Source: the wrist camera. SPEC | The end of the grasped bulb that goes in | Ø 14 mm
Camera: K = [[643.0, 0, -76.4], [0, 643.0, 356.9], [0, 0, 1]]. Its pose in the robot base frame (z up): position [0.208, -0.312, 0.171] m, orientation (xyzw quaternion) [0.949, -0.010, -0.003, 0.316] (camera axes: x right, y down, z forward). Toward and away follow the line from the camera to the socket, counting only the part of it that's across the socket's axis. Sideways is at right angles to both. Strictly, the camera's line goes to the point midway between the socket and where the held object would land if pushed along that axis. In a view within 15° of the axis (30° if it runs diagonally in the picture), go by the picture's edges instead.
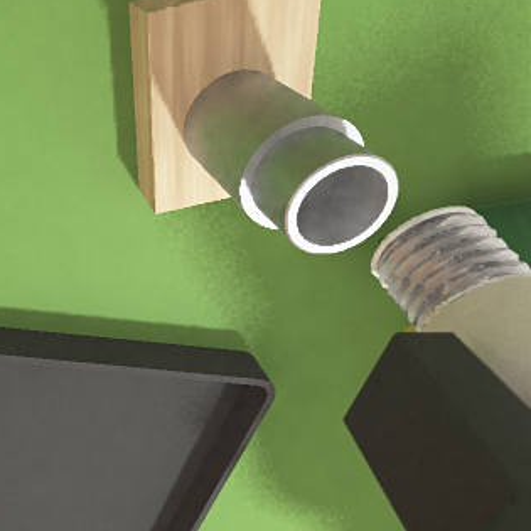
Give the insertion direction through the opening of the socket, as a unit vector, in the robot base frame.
[0.00, 0.00, -1.00]
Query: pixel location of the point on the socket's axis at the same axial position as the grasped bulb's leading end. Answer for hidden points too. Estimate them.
(421, 270)
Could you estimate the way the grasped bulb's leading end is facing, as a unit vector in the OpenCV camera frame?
[-0.09, -0.78, 0.62]
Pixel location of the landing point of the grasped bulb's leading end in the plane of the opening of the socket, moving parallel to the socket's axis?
(340, 182)
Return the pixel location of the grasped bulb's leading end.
(421, 242)
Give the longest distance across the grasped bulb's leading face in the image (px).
117
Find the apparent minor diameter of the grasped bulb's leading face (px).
52
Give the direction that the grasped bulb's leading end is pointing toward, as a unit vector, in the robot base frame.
[-0.08, 0.26, -0.96]
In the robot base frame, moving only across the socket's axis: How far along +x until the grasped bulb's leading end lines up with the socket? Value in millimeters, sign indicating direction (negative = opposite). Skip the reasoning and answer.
2.0
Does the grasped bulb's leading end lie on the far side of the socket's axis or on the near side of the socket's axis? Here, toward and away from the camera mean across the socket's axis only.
Near side
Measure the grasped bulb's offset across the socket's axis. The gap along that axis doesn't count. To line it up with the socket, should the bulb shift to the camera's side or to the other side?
the other side
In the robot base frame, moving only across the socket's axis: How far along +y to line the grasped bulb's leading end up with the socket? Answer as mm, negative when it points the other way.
-4.6
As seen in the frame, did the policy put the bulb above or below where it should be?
Above
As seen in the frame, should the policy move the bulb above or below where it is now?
Below
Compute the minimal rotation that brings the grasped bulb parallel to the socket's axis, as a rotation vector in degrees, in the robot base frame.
[-15, -5, 0]
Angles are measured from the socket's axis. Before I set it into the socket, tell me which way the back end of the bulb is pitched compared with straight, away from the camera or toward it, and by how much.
Away from the camera by 12°
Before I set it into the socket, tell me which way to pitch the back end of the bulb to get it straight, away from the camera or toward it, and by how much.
Toward the camera by 12°
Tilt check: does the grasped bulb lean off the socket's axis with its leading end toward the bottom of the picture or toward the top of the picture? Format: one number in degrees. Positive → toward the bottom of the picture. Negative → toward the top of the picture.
-10
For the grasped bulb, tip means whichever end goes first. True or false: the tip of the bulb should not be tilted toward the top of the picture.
True
